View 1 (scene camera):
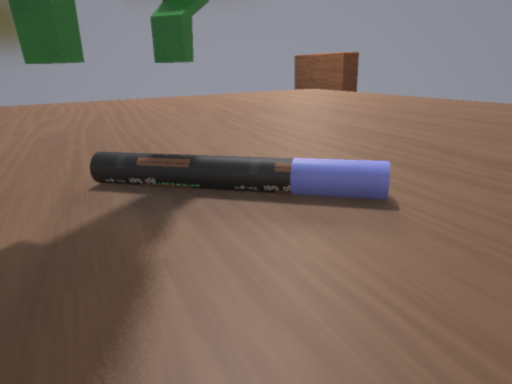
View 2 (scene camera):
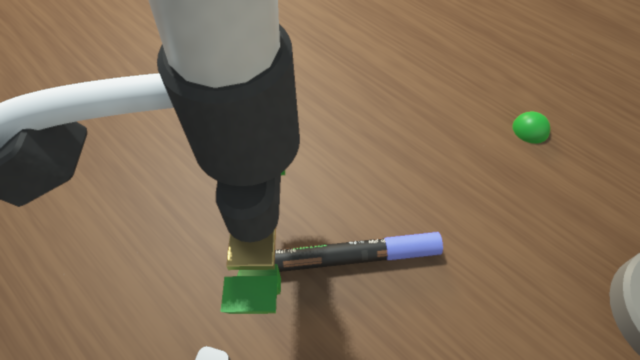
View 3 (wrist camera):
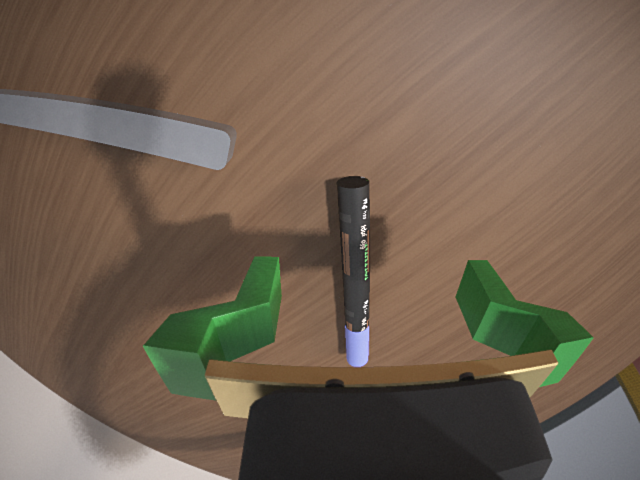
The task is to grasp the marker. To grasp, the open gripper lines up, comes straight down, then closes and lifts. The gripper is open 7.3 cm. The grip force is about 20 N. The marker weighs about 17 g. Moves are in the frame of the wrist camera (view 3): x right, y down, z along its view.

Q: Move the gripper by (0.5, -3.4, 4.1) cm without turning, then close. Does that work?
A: Yes
